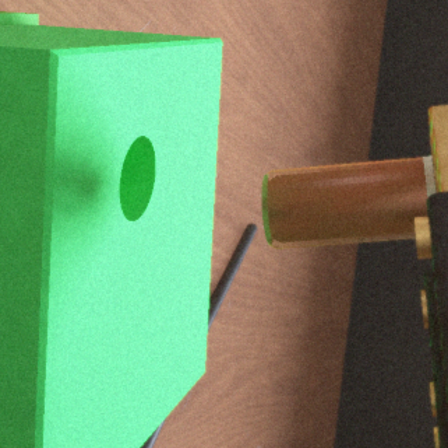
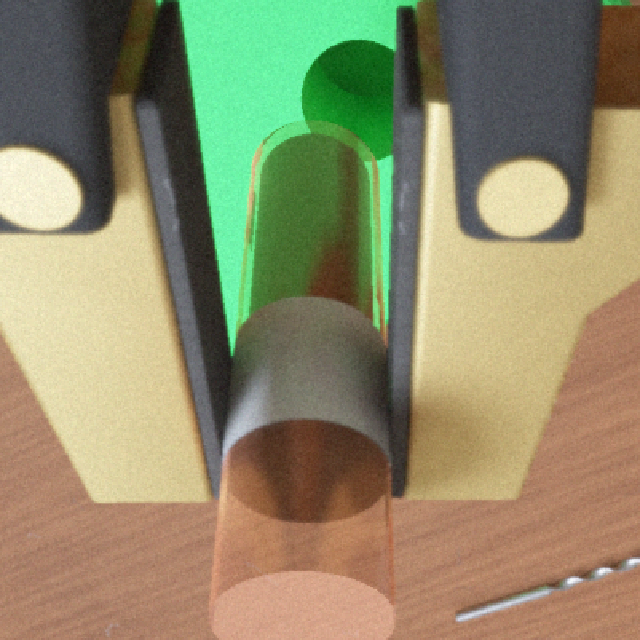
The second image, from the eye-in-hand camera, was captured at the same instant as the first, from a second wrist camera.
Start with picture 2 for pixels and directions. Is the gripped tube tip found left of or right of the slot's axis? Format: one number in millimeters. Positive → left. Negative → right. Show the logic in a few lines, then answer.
Tip at (315, 172), slot at (361, 103)
Gap along the axis ≈ 21.0 mm
Pushed straight in, it lands at (327, 96)
Its miss has a component of 34.7 px left
Scale that way ≈ 8.98 px/mm
Offset = 34.7 / 8.98 = 3.9 mm
Answer: 3.9
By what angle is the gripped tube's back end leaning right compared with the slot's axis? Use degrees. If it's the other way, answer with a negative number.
4
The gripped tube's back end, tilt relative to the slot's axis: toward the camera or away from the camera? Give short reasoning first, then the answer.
Tip at (315, 172)
30 mm back along its center line: (309, 401)
If it were straight, that would be at (291, 338)
The difference has a component of 65.1 px away from the camera
At about 11.06 px/mm, that's 65.1 / 11.06 = 5.9 mm
Its back end leans asin(5.9 / 30) = 11° that way, so its tip points toward the camera
Answer: away
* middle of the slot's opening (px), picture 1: (138, 178)
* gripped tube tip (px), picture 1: (268, 210)
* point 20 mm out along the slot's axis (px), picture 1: (259, 191)
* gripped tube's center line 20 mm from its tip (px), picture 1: (395, 199)
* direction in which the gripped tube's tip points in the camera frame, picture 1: [-0.99, 0.09, 0.07]
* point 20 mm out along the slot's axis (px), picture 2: (356, 175)
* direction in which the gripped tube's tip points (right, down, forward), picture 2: [-0.06, -0.80, 0.59]
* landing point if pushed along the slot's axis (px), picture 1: (143, 196)
